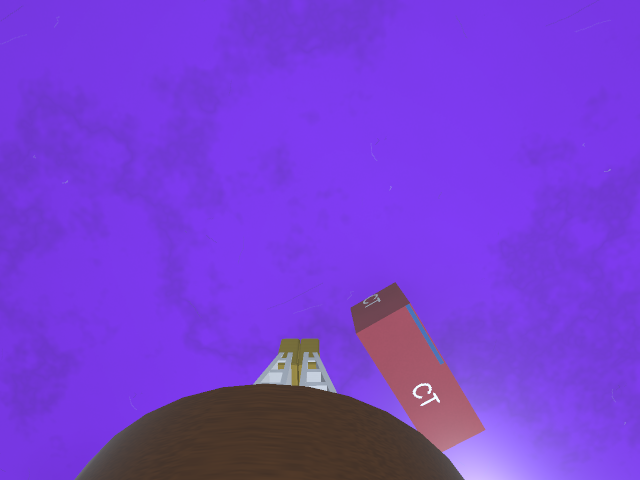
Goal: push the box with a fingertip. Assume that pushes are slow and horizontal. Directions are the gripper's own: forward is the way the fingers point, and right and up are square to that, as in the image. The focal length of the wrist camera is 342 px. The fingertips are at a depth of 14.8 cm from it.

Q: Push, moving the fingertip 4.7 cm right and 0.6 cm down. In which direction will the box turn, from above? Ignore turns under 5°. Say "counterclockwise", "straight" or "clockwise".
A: clockwise

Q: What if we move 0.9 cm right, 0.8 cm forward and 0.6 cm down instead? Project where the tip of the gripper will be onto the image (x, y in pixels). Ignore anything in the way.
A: [321, 358]
